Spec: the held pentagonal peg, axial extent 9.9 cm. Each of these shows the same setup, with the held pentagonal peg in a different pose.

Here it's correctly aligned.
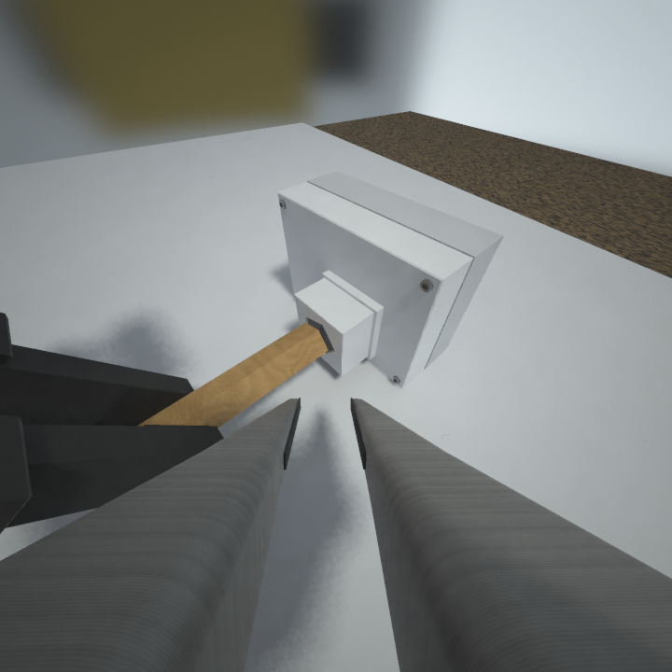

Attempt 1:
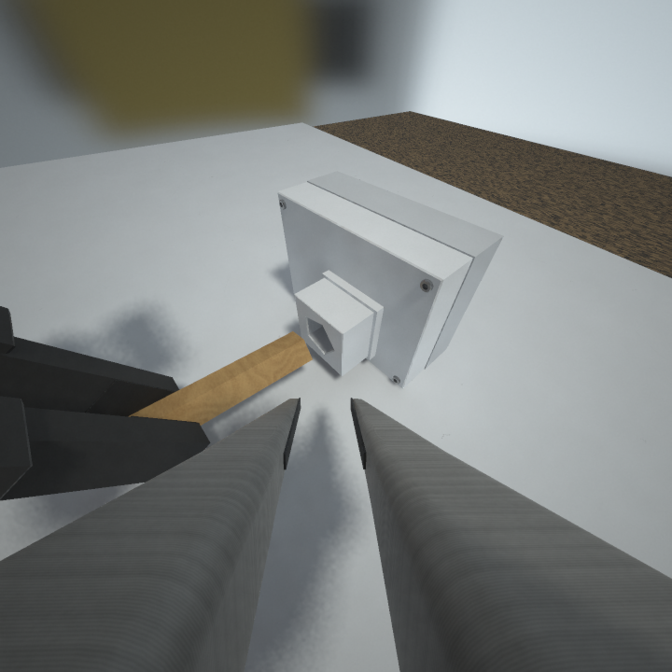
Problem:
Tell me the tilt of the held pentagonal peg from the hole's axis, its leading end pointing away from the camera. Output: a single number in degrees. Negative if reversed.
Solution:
-2
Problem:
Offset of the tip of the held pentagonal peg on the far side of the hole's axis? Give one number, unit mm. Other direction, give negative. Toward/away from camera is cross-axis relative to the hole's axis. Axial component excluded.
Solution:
9.4
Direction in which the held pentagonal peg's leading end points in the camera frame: [0.79, -0.45, 0.41]

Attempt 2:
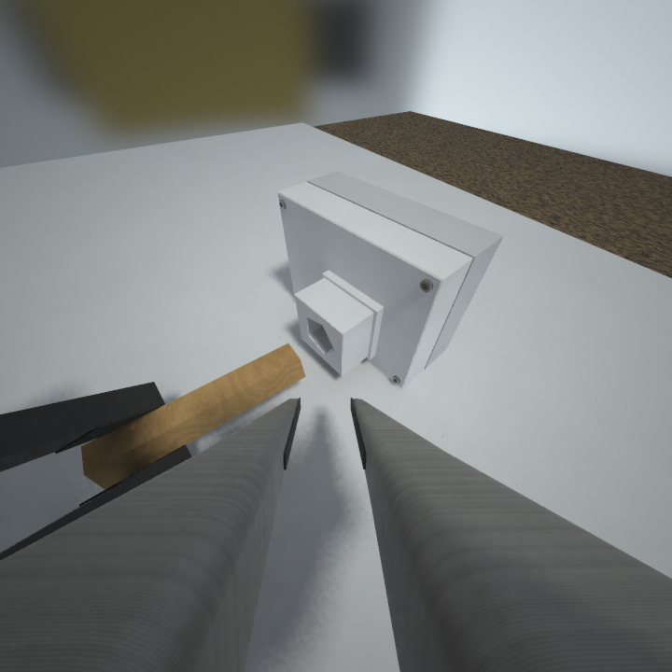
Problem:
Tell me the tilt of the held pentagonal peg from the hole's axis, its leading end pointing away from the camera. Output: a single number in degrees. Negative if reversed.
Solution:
-4
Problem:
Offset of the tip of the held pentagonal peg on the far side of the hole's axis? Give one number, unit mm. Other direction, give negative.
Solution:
5.9
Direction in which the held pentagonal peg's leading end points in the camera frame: [0.82, -0.43, 0.37]

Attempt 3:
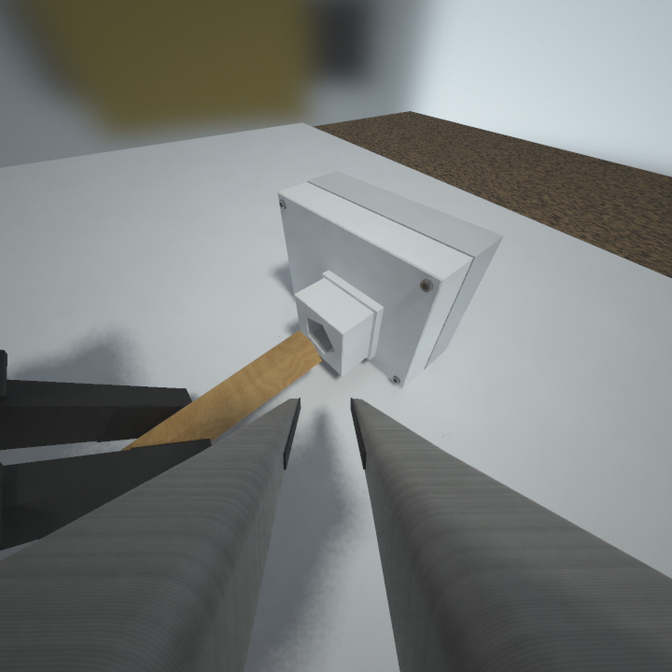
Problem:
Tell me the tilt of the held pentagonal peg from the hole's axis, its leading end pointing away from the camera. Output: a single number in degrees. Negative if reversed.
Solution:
-10
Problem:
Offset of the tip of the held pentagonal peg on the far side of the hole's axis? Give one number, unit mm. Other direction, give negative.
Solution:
-1.4
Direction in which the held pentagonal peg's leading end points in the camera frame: [0.78, -0.56, 0.27]

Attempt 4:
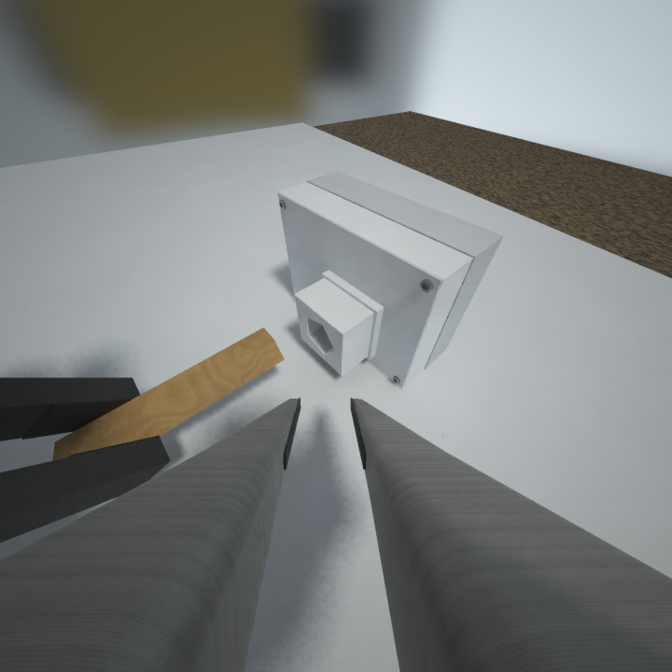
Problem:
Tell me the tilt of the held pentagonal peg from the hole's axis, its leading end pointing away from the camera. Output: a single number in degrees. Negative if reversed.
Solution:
-6
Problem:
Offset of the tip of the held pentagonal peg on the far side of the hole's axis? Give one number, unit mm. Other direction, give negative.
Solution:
4.2
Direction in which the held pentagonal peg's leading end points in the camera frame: [0.80, -0.50, 0.34]

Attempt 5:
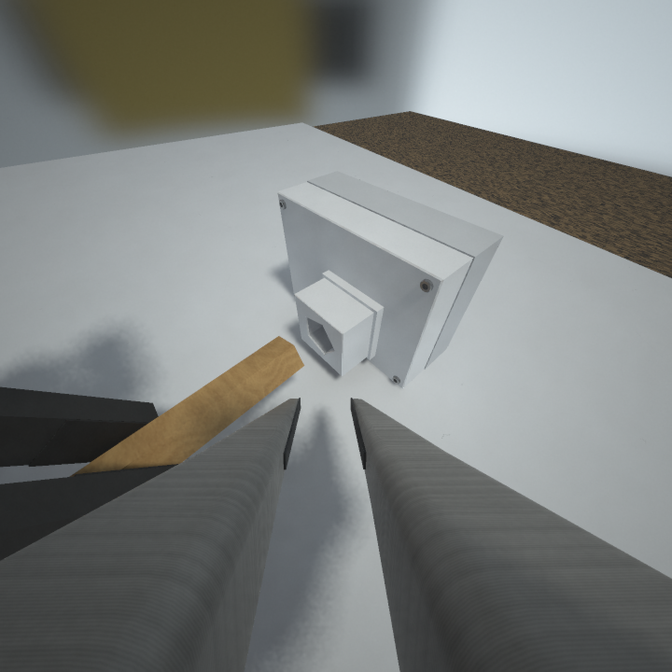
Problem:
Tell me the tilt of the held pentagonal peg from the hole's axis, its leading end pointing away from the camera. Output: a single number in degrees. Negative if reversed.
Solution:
4
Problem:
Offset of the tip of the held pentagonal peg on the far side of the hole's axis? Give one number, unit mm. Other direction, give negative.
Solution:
-1.7
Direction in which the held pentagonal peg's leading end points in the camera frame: [0.69, -0.53, 0.50]

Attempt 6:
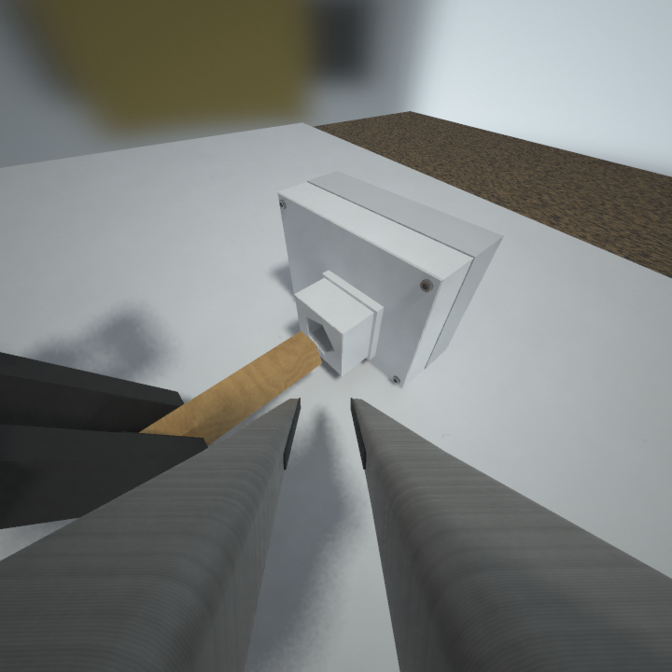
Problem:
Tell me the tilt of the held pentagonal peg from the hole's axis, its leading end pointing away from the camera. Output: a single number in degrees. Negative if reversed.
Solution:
0
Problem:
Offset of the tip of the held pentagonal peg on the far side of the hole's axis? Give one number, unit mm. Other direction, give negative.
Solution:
-1.6
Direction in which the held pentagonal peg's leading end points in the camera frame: [0.74, -0.51, 0.43]

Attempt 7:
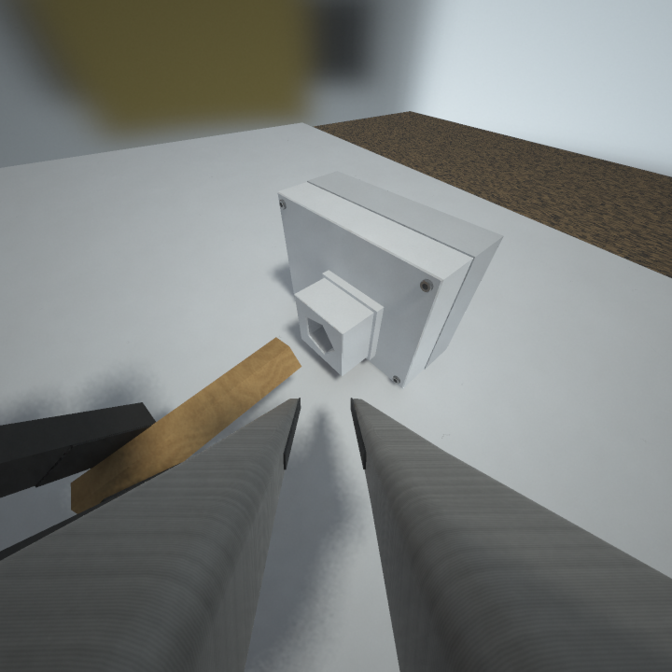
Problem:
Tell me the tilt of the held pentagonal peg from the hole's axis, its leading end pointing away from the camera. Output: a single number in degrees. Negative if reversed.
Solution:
-2
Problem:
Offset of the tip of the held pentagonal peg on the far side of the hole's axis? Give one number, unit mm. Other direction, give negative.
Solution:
-1.6
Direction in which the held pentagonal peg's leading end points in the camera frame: [0.72, -0.57, 0.40]
